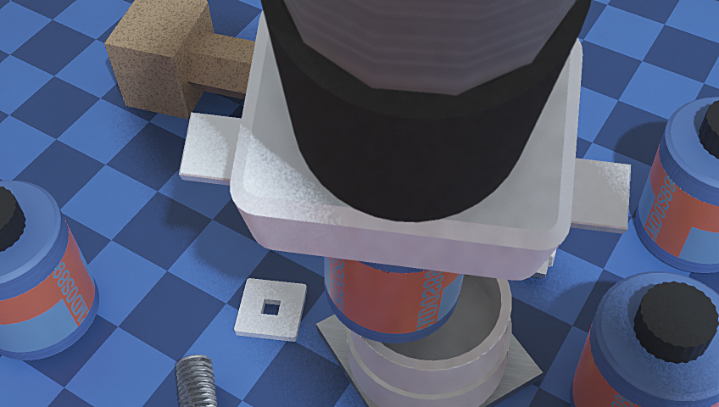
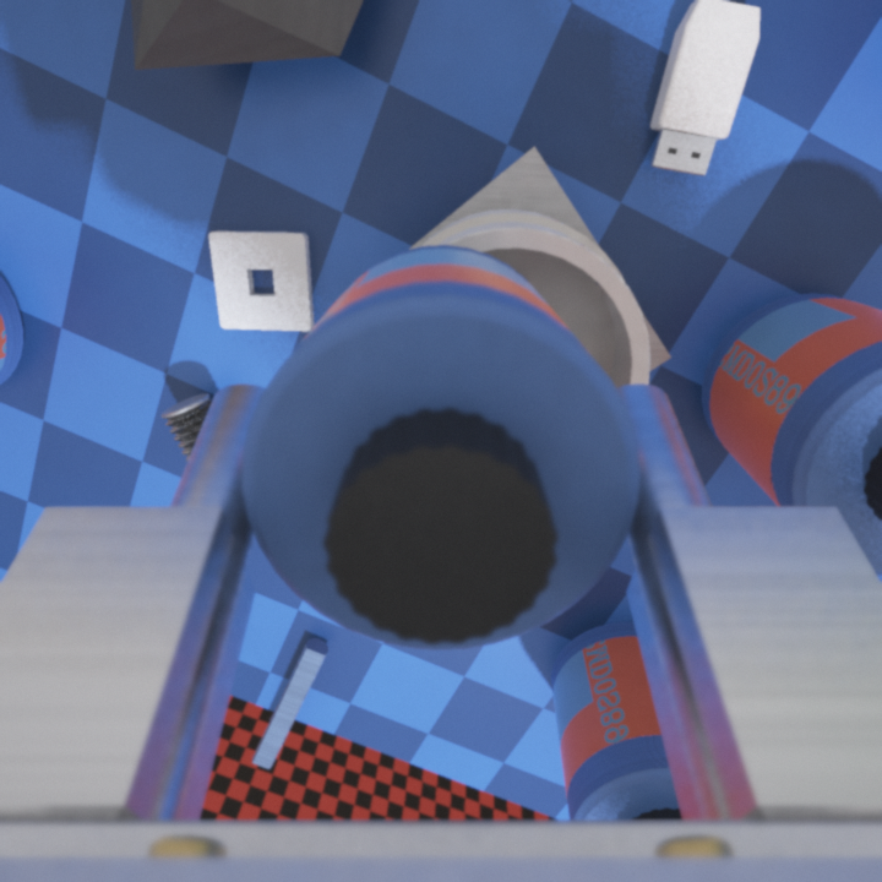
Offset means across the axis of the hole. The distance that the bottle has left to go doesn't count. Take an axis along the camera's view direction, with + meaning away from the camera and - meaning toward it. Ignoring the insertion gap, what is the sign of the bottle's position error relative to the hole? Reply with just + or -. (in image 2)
-
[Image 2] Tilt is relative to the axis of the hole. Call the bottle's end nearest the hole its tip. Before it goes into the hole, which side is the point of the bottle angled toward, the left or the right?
It's angled toward the left.
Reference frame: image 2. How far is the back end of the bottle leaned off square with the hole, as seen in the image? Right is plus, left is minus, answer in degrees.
3.8°
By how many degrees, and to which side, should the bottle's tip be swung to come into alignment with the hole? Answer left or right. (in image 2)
3.8 degrees, right
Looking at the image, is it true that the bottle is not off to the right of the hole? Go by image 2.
Yes
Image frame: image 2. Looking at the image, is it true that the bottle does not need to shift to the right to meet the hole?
No
